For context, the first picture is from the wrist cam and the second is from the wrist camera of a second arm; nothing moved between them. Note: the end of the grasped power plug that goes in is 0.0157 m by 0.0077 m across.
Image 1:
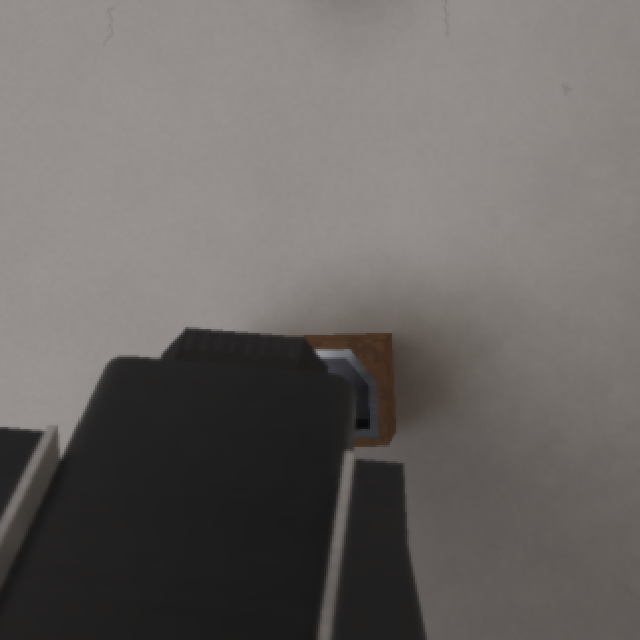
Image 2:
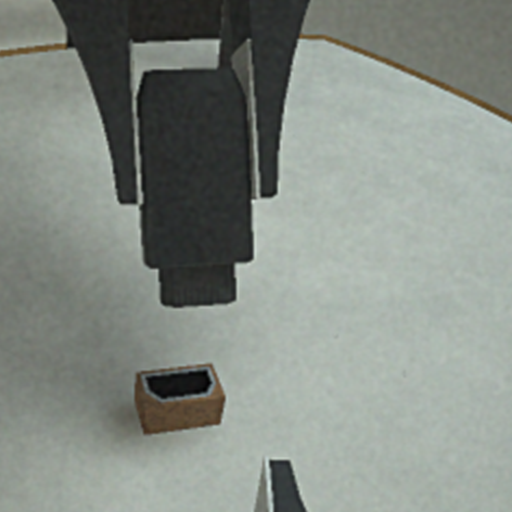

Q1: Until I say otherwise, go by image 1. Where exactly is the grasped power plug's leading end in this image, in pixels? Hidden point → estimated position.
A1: (245, 365)
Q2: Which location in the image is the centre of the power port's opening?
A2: (299, 395)
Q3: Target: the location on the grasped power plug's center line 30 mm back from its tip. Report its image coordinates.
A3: (178, 595)
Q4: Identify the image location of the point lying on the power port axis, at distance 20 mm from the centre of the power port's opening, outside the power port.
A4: (268, 419)
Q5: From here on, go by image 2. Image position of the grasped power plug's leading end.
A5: (199, 303)
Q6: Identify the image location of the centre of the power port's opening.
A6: (180, 384)
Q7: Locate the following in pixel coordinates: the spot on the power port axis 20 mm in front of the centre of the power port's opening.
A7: (187, 323)
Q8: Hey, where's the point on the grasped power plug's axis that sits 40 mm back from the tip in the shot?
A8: (189, 110)
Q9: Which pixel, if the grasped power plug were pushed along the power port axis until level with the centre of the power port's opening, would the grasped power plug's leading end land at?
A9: (186, 403)
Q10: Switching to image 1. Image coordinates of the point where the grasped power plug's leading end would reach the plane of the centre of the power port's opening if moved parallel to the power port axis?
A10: (299, 339)
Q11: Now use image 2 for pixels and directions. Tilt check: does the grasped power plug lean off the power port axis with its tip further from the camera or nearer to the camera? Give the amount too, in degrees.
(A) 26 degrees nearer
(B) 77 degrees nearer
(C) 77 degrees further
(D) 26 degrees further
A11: A
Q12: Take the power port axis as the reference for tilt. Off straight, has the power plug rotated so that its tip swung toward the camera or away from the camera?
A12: Toward the camera
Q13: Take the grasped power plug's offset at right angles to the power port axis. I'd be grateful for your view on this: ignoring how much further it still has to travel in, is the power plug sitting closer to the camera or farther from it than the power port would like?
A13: closer
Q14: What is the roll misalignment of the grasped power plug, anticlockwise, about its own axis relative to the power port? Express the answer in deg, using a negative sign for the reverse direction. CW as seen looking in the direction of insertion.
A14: -8
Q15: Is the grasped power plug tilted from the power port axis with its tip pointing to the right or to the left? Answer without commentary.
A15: right
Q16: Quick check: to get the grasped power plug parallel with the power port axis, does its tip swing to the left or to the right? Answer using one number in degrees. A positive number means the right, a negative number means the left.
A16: -9
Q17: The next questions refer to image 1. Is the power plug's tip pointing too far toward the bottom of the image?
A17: No
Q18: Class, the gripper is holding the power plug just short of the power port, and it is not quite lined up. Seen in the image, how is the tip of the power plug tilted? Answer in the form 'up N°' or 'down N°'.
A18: up 28°
